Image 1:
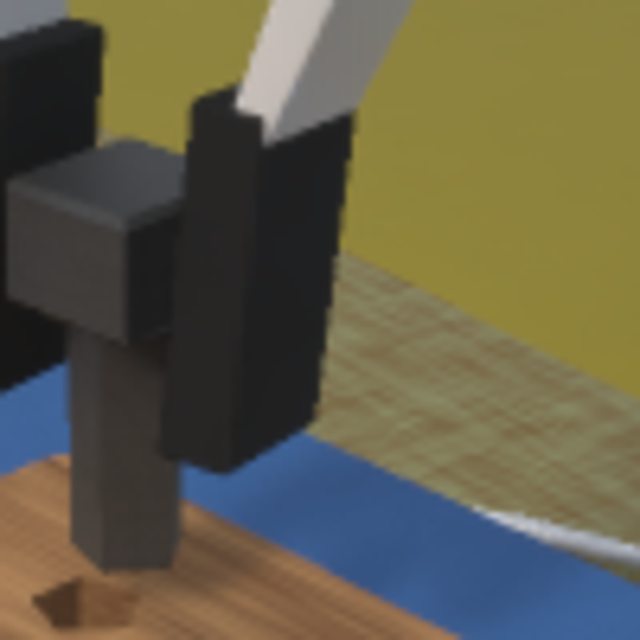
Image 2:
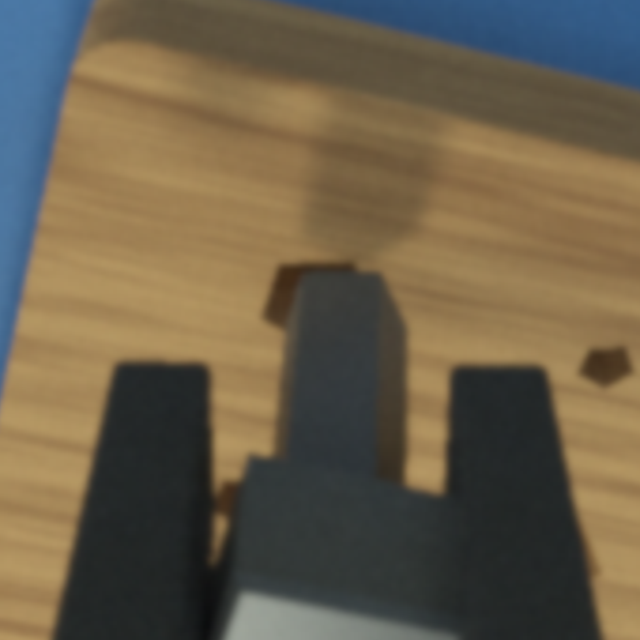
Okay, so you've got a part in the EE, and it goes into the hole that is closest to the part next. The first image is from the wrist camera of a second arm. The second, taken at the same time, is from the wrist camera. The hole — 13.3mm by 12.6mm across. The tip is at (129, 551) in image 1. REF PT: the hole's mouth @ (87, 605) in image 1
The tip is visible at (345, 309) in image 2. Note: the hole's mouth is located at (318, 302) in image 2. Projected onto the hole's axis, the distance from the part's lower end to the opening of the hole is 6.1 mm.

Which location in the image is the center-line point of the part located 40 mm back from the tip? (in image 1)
(126, 218)
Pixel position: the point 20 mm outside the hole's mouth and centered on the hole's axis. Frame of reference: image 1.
(90, 449)
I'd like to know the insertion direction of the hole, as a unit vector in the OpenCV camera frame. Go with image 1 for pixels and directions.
[0.01, 0.81, 0.58]
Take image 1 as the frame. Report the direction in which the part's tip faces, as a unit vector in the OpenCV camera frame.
[0.04, 0.82, 0.57]
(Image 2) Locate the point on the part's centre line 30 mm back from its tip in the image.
(332, 535)
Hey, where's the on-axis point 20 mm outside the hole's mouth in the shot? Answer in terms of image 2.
(314, 435)
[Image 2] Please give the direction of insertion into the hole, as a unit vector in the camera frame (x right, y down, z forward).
[0.01, -0.52, 0.85]
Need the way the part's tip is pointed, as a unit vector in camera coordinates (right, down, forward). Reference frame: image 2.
[0.04, -0.53, 0.85]
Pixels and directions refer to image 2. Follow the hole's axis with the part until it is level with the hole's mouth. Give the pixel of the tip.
(345, 272)
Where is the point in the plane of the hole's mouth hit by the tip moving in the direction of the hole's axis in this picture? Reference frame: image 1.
(128, 596)
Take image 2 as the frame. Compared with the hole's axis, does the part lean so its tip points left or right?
right
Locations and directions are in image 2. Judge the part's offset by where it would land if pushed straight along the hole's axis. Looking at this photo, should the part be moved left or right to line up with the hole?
It should be moved left.
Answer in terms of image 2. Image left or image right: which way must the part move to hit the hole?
Image left
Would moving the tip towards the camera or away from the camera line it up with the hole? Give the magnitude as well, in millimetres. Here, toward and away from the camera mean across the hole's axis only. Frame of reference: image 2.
away, 4.3 mm
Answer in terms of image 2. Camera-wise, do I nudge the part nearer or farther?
farther
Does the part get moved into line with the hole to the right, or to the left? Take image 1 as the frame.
left
